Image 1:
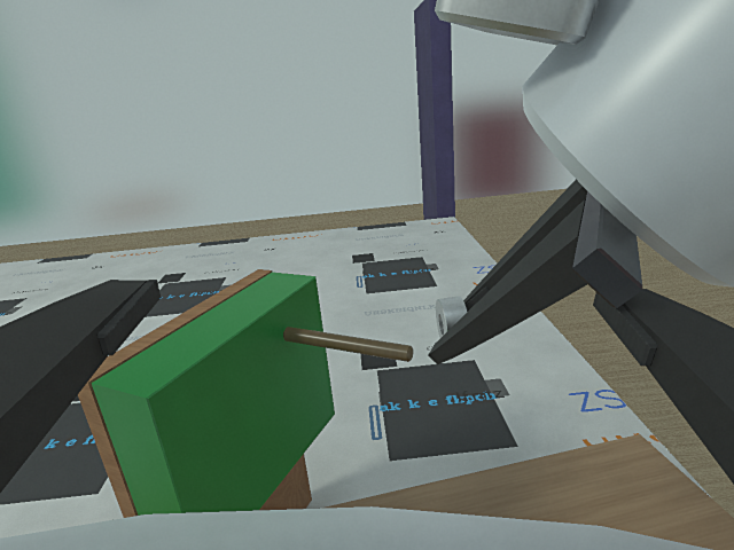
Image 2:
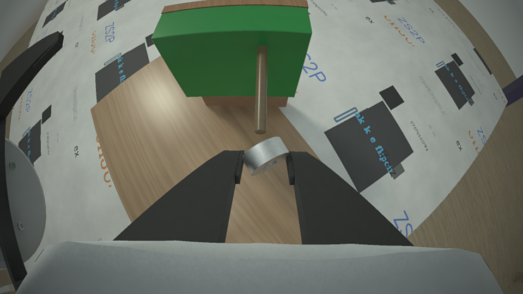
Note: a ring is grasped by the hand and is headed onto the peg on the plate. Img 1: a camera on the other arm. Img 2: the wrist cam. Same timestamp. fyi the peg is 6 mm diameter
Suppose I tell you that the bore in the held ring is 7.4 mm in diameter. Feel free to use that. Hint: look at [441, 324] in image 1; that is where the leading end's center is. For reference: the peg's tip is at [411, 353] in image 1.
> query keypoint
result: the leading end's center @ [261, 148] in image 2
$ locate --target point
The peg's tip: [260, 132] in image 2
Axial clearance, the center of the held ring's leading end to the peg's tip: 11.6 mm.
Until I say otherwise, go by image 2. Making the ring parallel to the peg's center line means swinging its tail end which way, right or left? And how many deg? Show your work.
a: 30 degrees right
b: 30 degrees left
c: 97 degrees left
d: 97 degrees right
Leading end at [261, 148]
10 mm back along its center line: [273, 169]
If it were straight, that would be at [260, 172]
The difference has a component of 12.5 px right
At about 2.51 px/mm, that's 12.5 / 2.51 = 5.0 mm
Its tail end leans asin(5.0 / 10) = 30° that way, so its leading end points left
Answer: b

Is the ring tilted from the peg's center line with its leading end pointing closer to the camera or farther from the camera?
farther

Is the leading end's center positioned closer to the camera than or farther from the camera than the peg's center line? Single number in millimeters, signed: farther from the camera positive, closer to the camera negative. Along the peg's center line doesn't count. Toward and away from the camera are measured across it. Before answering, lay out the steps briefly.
Image 2: leading end at [261, 148], peg at [260, 132]
Image 1: leading end at [441, 324], peg at [411, 353]
Let g be the gap along the axis, d the offset away from image 2's camera, and s the offset to the right in image 2
s ≈ 0.5 mm
In image 2 it looks 6.4 mm out along the axis: 0.94 g + 0.34 d = 6.4
In image 1 it looks -11.4 mm across the axis (down is positive): 0.84 d - 0.54 s = -11.4
Solving: g = 11.6 mm, d = -13.3 mm
Answer: -13.3
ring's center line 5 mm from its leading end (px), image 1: [455, 322]
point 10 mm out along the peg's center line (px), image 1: [437, 358]
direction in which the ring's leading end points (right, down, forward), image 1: [-0.99, 0.14, -0.03]
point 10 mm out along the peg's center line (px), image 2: [259, 152]
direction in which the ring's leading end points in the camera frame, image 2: [-0.48, -0.83, 0.27]
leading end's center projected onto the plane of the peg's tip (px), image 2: [261, 122]
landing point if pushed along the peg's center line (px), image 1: [409, 320]
